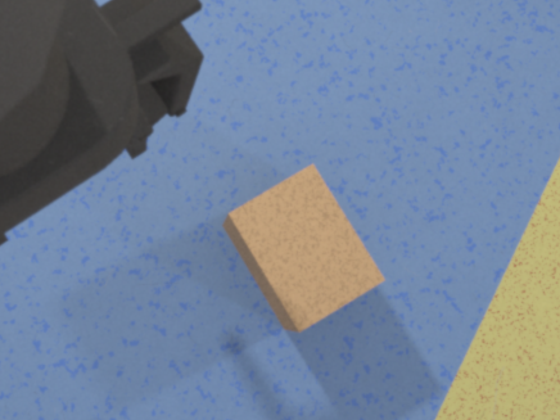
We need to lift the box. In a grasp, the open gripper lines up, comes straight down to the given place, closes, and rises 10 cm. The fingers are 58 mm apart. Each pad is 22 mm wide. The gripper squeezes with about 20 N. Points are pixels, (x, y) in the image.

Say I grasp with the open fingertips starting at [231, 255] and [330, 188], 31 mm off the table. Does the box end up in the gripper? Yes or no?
Yes
